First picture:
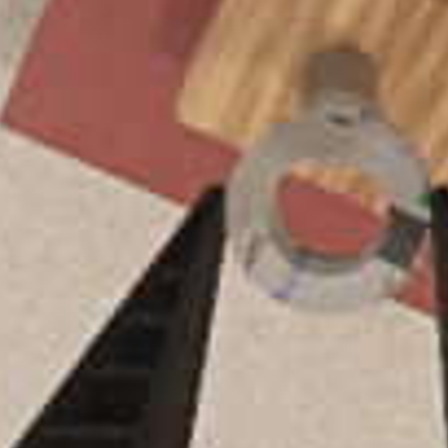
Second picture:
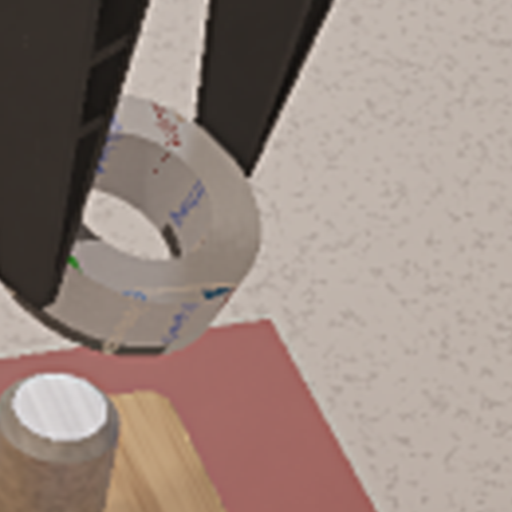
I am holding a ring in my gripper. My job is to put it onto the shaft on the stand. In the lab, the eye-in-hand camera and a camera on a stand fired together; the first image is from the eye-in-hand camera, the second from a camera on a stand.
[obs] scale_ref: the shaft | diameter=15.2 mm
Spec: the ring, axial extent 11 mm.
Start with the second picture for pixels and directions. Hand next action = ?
Swing the ring's rear end 16.3° left and 5.9° to the far side, pivoting on its leading end. Move the ring 1 mm left and 1 mm to the far side. Then guide it straight on.
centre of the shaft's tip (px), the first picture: [337, 133]
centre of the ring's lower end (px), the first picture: [334, 201]
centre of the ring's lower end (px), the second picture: [100, 251]
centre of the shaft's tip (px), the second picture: [60, 406]
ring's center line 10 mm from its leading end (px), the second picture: [135, 198]
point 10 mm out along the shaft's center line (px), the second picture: [70, 347]
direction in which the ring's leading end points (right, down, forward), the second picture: [-0.26, 0.58, 0.77]
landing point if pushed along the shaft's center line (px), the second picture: [70, 416]
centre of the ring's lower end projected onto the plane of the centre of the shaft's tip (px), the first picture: [339, 123]
